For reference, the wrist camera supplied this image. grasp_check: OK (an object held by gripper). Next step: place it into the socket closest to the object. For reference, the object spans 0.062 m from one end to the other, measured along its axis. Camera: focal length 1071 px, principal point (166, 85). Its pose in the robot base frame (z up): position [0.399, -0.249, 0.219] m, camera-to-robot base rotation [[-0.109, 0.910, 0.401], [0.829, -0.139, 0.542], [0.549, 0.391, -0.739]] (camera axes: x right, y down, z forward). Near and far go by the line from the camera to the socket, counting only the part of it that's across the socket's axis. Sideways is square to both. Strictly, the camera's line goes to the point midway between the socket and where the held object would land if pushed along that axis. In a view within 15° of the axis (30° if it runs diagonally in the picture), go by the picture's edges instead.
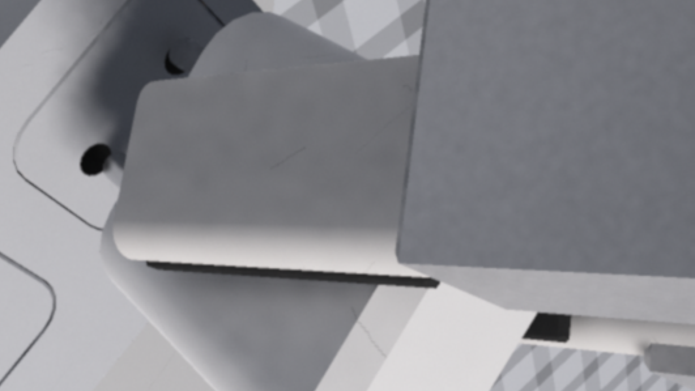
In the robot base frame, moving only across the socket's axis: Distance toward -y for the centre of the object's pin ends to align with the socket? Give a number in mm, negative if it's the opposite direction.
0.7

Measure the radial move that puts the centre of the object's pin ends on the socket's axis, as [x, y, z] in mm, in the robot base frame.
[0.7, -0.7, 0.0]

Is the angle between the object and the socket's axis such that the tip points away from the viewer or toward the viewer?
Away

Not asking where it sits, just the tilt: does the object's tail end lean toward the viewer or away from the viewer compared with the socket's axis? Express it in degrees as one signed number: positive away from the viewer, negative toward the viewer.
-4

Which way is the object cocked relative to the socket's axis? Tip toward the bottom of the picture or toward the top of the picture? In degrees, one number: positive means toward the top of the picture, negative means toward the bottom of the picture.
0

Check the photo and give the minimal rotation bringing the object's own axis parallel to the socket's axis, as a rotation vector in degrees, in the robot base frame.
[-3, 3, 0]

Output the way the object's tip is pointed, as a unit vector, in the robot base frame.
[0.05, 0.06, -1.00]

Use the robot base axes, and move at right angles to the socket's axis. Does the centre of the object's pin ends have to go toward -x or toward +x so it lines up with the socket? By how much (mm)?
+x, 0.7 mm

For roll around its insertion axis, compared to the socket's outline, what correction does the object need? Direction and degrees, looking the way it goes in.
Clockwise 12°

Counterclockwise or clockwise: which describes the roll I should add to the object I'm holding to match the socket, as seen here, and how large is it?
Clockwise, 12°.

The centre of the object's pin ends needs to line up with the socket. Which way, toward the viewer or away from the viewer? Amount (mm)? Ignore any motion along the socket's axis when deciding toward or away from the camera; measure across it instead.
0.0 mm

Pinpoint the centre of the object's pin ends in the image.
(147, 107)

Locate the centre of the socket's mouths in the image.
(137, 109)

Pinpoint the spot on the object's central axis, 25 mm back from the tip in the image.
(245, 180)

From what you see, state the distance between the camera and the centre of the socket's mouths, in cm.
15.5 cm

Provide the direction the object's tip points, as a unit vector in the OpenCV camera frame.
[-0.51, -0.35, 0.79]

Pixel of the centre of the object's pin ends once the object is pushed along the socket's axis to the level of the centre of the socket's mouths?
(142, 103)

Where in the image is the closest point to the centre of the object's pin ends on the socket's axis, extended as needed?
(143, 113)
